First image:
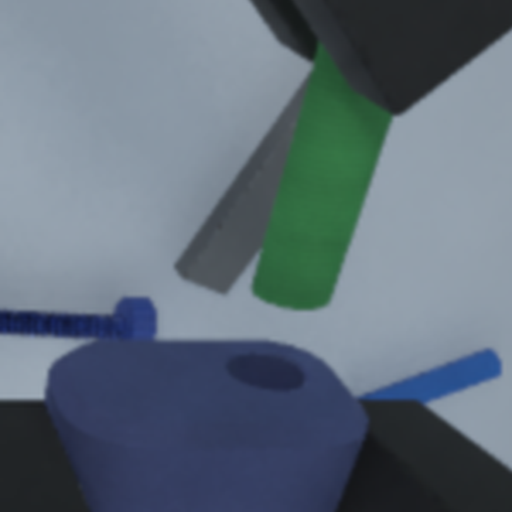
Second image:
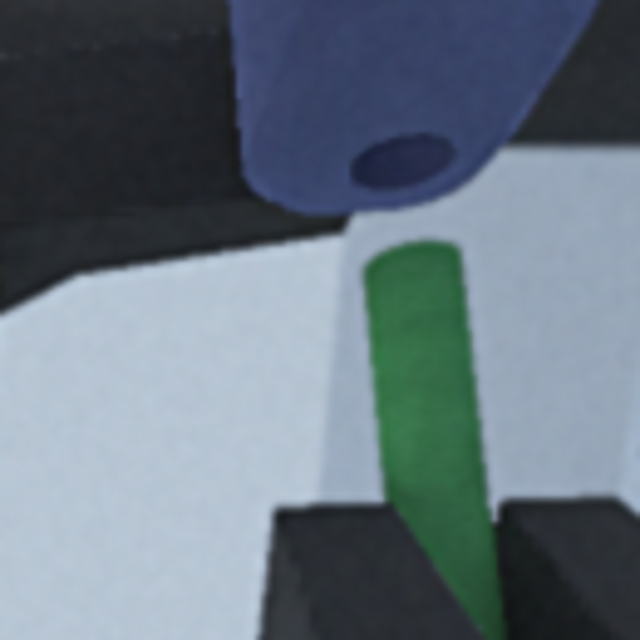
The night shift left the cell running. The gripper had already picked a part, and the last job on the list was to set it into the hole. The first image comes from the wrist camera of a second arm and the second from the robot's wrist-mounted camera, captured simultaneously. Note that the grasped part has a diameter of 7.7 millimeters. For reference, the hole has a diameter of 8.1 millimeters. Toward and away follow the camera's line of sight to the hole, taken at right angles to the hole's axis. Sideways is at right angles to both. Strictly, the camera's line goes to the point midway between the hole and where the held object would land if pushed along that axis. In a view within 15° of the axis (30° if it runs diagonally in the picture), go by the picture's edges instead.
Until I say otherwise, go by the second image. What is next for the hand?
It's lined up and straight, so guide it straight in.
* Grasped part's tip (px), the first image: (290, 293)
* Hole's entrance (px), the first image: (266, 369)
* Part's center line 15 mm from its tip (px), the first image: (337, 142)
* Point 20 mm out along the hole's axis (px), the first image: (323, 183)
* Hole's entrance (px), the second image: (401, 165)
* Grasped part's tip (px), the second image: (411, 264)
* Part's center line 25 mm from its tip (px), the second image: (442, 562)
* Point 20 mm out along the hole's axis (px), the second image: (426, 394)
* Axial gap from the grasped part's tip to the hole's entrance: 8.8 mm
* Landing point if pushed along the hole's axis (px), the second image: (401, 166)
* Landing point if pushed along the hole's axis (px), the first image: (267, 369)
